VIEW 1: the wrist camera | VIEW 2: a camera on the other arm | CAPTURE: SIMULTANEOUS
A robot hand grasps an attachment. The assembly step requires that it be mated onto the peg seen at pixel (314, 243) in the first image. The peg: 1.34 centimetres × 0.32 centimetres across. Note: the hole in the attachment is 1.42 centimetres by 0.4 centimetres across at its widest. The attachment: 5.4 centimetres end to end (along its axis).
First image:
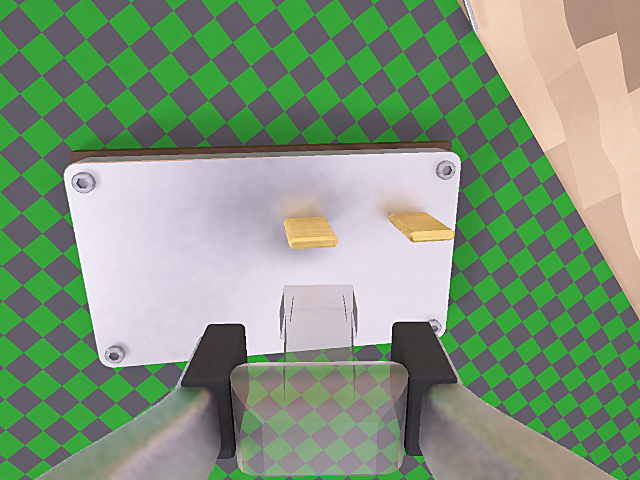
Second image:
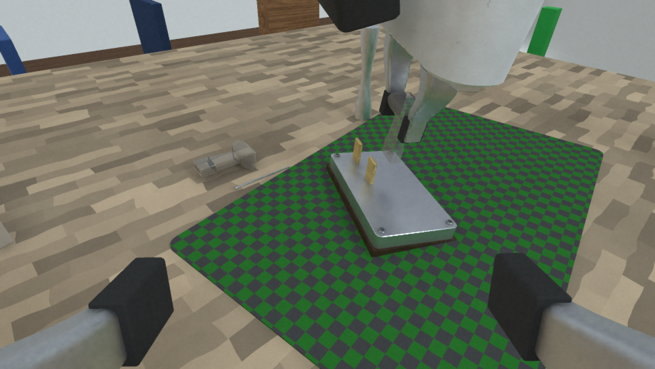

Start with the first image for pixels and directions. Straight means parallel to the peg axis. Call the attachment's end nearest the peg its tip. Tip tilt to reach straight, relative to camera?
2° toward the camera.
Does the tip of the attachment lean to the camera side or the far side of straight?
It leans to the far side, by 2°.
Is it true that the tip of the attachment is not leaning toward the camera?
Yes
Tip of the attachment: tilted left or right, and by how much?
Right by 7°
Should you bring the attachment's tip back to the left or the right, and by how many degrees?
The left, 7°
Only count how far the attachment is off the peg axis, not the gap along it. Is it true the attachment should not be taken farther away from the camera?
Yes
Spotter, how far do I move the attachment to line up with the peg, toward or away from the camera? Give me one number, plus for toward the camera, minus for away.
+15 mm
